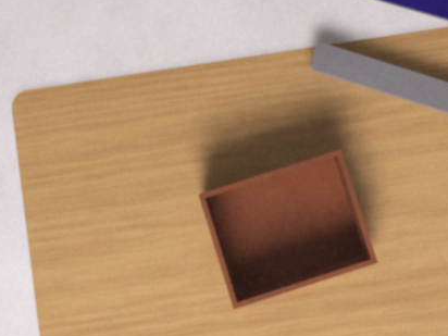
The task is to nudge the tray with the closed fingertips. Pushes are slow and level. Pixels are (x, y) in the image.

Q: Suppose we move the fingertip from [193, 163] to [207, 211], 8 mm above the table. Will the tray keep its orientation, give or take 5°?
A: No
